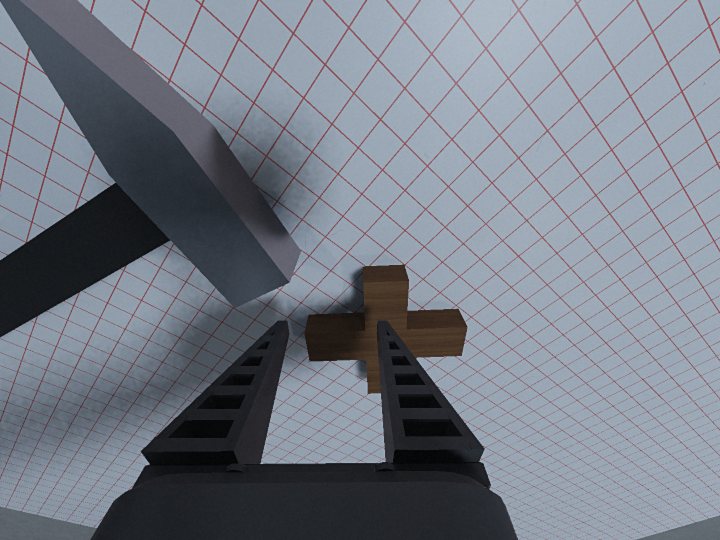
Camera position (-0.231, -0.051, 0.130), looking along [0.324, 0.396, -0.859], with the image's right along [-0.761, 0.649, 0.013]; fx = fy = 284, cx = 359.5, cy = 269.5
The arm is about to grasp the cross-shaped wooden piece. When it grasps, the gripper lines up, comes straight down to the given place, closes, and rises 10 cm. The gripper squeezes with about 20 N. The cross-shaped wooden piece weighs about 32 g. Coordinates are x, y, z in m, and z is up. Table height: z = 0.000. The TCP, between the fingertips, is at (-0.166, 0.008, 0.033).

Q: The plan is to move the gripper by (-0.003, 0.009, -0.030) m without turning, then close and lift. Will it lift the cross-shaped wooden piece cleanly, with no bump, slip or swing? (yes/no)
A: no
